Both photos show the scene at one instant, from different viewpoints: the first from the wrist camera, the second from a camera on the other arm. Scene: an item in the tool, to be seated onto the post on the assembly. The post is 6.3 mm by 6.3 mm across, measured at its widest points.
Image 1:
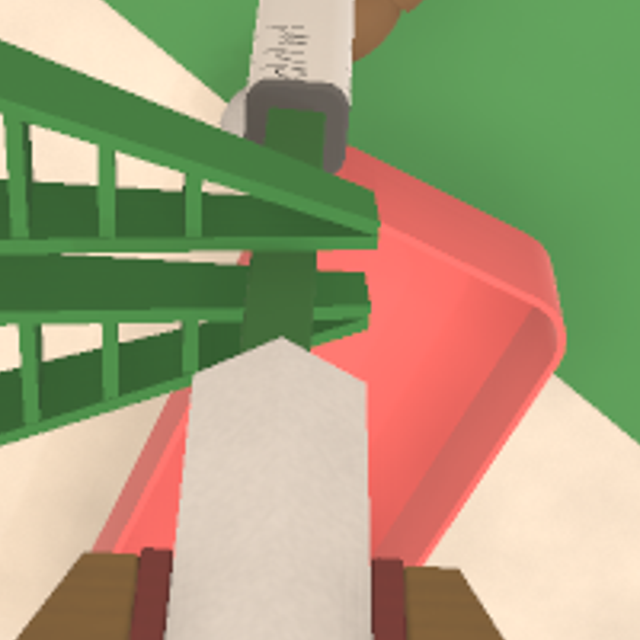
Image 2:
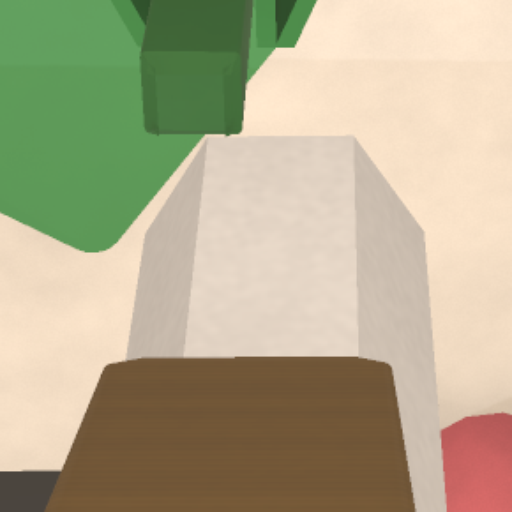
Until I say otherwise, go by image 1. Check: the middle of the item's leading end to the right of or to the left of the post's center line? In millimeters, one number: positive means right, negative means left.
0.7

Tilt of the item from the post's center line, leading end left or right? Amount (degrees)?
1 deg left

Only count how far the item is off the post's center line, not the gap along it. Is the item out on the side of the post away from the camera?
No

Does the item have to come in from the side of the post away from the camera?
No

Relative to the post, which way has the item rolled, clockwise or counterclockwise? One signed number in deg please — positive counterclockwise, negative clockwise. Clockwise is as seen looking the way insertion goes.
1

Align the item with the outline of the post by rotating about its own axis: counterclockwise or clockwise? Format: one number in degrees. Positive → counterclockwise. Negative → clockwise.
-1

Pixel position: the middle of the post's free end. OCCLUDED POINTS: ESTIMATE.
(271, 395)

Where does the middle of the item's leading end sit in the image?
(278, 416)

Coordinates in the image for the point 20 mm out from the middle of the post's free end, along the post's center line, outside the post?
(258, 543)

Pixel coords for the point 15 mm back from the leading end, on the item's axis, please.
(273, 538)

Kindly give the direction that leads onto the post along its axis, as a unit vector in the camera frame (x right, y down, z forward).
[0.02, -0.70, 0.71]

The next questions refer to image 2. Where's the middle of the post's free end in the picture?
(190, 102)

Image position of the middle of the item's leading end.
(284, 229)

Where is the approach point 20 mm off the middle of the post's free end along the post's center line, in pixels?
(159, 322)

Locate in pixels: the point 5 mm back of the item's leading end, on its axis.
(282, 290)

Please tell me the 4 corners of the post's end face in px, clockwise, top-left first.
(146, 67), (230, 68), (232, 137), (151, 136)

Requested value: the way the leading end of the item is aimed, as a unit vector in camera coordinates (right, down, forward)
[0.02, -0.53, 0.85]

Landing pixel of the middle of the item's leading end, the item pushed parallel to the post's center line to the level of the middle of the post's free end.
(289, 114)

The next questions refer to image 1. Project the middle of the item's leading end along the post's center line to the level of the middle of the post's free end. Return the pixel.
(285, 337)
